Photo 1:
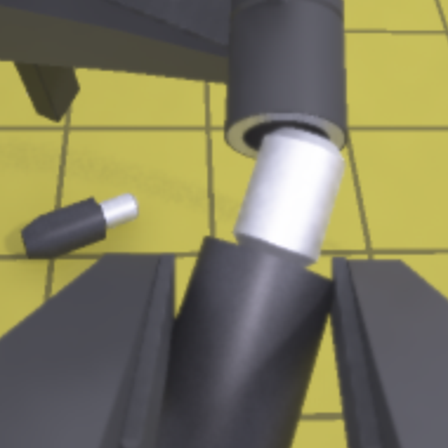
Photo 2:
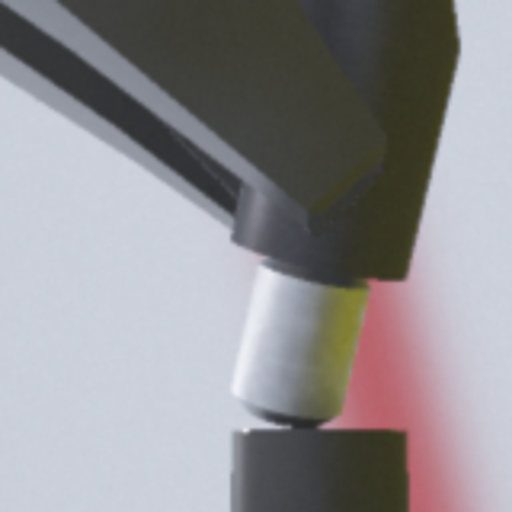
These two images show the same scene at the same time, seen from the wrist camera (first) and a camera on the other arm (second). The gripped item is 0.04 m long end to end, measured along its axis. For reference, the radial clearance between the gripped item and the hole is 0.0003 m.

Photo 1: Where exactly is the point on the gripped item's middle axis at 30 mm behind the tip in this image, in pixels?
(221, 414)
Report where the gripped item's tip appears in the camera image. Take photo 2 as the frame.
(283, 415)
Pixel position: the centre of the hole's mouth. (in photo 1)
(285, 138)
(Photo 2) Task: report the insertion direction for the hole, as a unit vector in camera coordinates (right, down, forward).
[0.00, 0.98, -0.17]
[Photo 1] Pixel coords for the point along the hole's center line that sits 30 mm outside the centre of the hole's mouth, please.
(282, 419)
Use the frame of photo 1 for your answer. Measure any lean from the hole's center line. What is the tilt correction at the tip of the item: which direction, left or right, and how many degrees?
Left, 17°
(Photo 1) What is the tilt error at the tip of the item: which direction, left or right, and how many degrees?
Right, 17°
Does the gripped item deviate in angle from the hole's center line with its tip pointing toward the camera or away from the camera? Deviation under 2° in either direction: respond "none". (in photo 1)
Toward
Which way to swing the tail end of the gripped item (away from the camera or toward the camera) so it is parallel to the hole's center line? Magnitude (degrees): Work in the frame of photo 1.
Toward, 12°
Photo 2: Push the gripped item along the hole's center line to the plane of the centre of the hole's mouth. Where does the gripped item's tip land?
(283, 431)
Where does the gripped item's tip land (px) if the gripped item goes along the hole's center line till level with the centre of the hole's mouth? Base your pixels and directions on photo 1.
(308, 128)
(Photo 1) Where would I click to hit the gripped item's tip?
(308, 139)
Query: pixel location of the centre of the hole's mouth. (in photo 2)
(320, 431)
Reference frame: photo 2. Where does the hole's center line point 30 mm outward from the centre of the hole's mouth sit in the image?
(320, 86)
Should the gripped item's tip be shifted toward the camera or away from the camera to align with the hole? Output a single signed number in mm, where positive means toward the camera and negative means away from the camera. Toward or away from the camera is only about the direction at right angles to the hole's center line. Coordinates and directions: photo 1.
-3.0
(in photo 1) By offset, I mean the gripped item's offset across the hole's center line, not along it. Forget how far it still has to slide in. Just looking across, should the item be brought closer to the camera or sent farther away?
farther away
